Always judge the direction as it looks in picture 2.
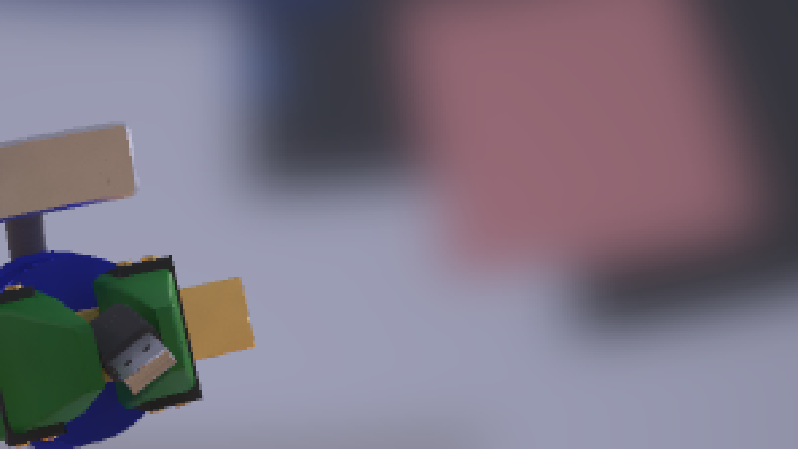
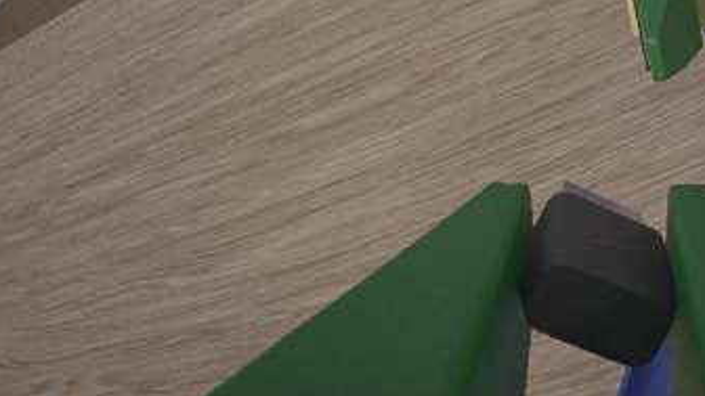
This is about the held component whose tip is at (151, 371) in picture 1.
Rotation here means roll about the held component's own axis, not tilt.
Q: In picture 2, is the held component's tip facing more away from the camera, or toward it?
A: away
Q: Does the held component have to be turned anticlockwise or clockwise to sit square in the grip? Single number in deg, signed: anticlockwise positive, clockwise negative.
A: 26
